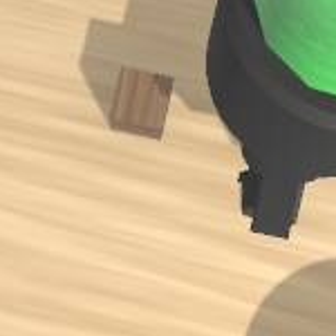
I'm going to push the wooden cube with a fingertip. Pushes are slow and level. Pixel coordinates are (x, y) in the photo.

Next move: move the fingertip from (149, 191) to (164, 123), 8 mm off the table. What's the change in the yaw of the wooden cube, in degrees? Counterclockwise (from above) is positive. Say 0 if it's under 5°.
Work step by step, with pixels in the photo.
In the photo, it goes mostly up.
The center of mass is at (141, 104).
The push's line passes right of the center of mass.
Pushing up, right of the center of mass, turns it counterclockwise.
Answer: 50
